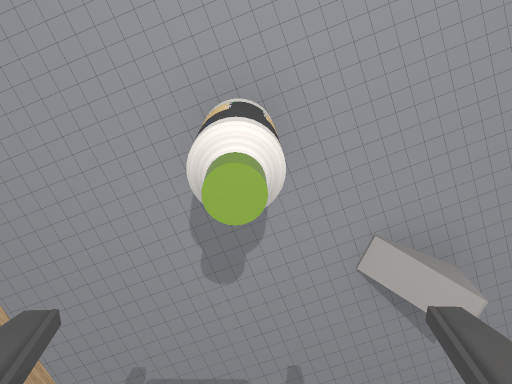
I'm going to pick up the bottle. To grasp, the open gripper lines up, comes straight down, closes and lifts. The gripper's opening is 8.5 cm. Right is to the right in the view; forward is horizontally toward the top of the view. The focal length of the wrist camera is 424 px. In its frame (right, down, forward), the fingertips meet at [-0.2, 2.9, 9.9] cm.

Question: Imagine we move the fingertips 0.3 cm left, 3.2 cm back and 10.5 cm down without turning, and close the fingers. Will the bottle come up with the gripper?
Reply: No.

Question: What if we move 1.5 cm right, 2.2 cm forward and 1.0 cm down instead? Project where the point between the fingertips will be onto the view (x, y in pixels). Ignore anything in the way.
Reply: [307, 208]

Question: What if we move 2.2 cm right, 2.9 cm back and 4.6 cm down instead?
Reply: [306, 304]

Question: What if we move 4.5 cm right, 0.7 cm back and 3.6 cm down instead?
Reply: [387, 261]

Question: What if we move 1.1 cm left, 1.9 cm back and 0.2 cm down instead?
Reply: [202, 371]

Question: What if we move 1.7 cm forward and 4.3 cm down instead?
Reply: [244, 183]

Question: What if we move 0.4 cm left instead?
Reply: [226, 314]
